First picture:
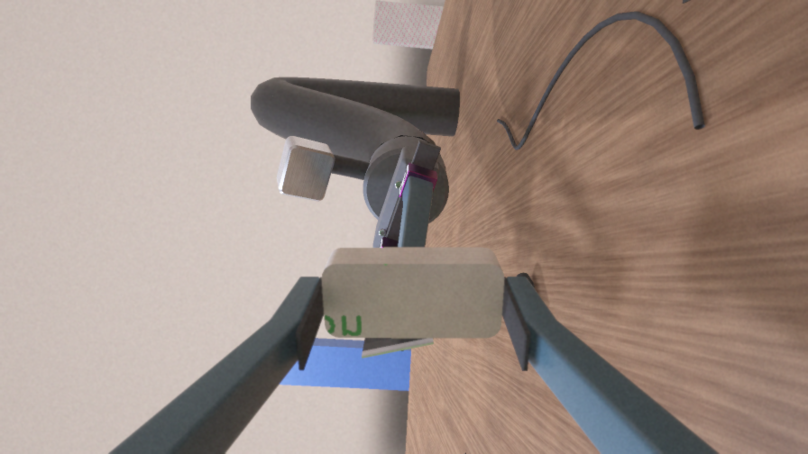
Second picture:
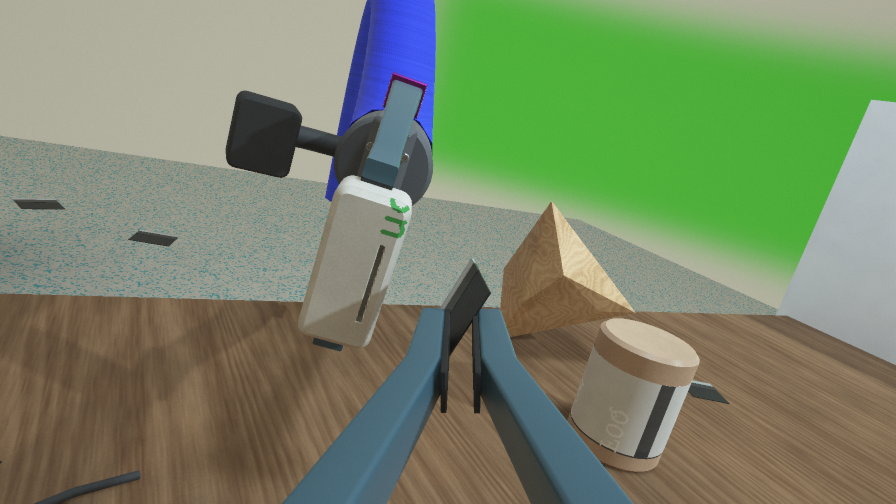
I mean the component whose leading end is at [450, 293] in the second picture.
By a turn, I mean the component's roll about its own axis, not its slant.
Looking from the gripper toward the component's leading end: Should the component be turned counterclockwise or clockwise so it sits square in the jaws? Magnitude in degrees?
Counterclockwise, 31 degrees

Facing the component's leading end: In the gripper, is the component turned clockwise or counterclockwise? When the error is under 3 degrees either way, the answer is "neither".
Counterclockwise
